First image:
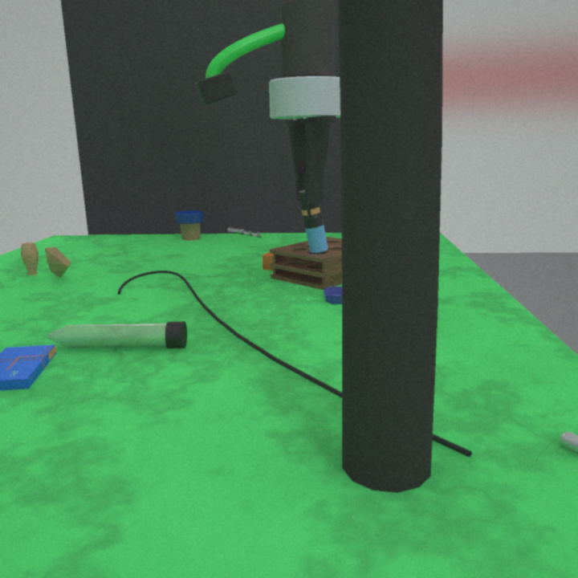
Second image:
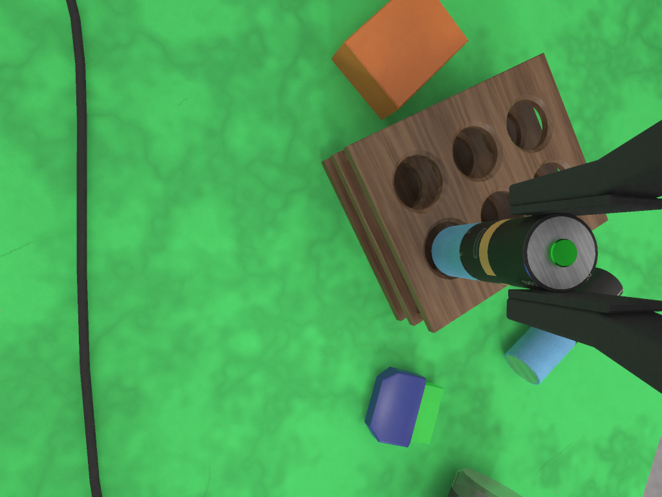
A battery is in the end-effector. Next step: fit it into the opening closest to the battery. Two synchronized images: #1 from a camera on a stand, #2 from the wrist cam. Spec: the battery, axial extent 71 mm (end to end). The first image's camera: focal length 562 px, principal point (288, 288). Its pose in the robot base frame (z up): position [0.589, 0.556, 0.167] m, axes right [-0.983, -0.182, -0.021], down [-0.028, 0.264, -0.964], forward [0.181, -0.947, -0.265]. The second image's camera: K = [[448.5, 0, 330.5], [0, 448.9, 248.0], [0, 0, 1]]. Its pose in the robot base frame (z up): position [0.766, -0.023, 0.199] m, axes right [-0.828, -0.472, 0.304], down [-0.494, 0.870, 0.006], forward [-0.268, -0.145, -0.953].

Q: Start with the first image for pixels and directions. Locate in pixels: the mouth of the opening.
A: (317, 251)

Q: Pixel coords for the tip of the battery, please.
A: (319, 250)

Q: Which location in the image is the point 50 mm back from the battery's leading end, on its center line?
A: (310, 207)

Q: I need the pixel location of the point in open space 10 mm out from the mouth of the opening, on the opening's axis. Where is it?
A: (317, 243)

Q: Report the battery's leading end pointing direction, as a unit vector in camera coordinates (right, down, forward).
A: [0.20, 0.93, 0.31]

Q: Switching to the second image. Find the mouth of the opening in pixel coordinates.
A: (450, 248)

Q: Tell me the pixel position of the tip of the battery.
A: (455, 251)

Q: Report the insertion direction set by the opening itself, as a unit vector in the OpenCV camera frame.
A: [-0.30, -0.01, 0.95]

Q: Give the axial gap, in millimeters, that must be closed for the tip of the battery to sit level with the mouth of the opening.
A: 2.0 mm

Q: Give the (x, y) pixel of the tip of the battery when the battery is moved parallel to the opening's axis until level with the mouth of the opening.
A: (453, 251)

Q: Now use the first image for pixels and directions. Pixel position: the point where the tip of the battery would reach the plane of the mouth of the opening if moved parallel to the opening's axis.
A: (319, 251)

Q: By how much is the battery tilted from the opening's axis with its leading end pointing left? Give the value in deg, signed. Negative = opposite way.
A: -10.4

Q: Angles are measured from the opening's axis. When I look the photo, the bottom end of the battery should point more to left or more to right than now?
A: left

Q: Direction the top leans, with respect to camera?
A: Toward the camera.

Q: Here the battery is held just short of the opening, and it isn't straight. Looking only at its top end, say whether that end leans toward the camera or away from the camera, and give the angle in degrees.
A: Toward the camera, 3.8°
